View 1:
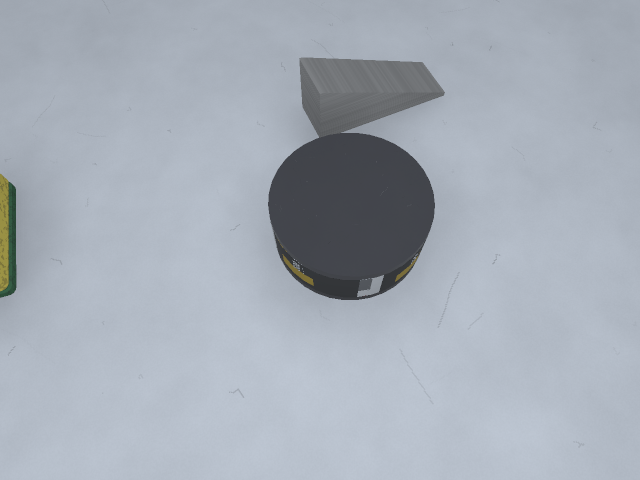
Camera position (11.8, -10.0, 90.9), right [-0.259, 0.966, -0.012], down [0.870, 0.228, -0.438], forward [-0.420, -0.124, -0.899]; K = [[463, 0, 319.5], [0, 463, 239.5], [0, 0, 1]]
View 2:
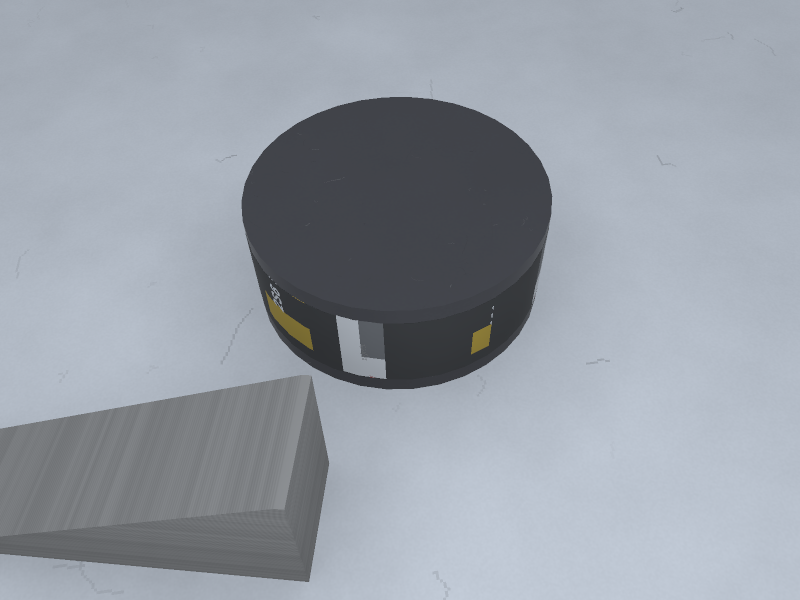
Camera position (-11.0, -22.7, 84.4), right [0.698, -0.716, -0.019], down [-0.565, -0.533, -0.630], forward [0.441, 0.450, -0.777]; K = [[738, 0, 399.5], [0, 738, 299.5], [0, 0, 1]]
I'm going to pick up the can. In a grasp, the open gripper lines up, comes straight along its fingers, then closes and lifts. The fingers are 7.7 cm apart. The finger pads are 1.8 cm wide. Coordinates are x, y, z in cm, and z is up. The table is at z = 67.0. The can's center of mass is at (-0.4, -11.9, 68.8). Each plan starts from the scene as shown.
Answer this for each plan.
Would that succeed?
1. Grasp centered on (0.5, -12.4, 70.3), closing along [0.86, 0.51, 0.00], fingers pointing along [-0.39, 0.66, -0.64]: No
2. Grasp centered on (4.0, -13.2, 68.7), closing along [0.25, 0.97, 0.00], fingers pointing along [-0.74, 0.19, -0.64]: No
